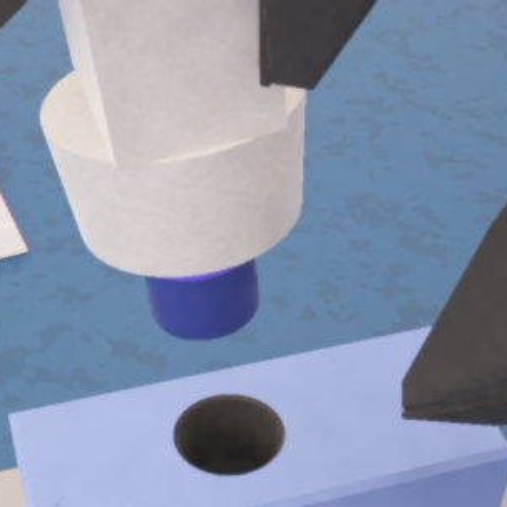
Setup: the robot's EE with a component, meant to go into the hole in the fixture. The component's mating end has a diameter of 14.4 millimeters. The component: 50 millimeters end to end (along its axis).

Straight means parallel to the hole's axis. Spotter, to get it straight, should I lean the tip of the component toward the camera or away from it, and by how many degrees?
Away from the camera, 2°
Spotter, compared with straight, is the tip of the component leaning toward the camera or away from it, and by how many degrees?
Toward the camera, 2°
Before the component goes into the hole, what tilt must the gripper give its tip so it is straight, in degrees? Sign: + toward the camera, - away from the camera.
-2°
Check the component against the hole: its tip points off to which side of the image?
Right
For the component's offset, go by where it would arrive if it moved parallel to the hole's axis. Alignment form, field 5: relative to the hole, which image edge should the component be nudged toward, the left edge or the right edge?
Right edge
